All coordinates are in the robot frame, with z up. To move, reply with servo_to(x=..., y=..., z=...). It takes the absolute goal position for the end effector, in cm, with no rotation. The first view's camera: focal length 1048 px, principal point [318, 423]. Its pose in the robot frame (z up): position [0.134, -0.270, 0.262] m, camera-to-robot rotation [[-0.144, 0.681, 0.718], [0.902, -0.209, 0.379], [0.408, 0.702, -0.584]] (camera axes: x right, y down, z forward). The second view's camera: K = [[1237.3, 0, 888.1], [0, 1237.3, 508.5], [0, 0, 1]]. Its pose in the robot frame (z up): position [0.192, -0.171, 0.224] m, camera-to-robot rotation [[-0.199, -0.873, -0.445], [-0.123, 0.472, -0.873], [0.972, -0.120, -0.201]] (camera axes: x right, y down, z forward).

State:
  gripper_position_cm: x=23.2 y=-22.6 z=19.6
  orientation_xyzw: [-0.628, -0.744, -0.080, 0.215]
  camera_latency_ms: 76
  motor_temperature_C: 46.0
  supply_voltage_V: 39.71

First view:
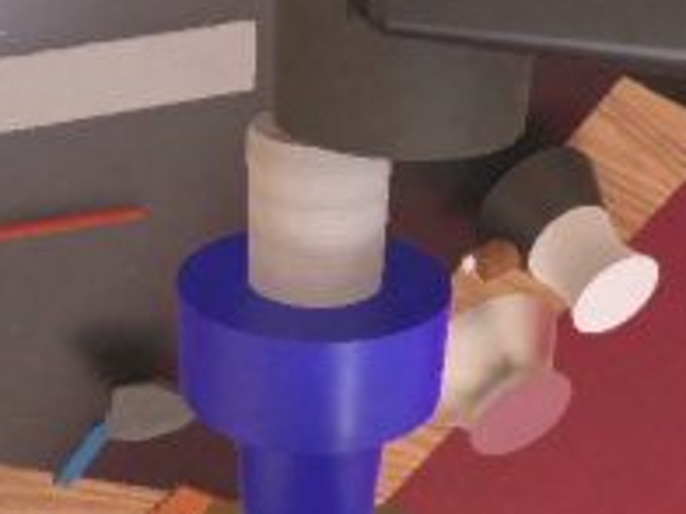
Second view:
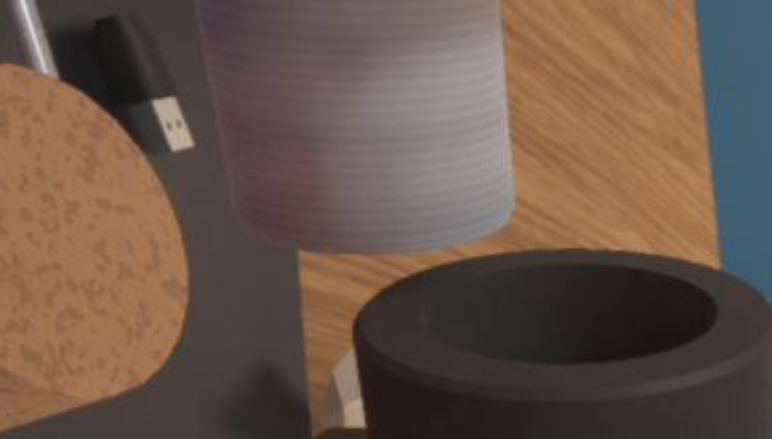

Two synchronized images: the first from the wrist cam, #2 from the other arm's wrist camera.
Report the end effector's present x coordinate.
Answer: 23.2 cm
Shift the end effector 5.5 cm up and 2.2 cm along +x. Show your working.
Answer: Now at x=23.2 y=-22.6 z=19.6
Move by x=2.2 y=0.0 z=5.5
x: 23.2 + 2.2 = 25.4
y: -22.6 + 0.0 = -22.6
z: 19.6 + 5.5 = 25.1
So: servo_to(x=25.4, y=-22.6, z=25.1)
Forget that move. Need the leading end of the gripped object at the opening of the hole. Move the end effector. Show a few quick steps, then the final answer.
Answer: Now at x=23.2 y=-22.6 z=19.6
Move by x=-0.6 y=0.2 z=0.9
x: 23.2 - 0.6 = 22.6
y: -22.6 + 0.2 = -22.4
z: 19.6 + 0.9 = 20.5
So: servo_to(x=22.6, y=-22.4, z=20.5)
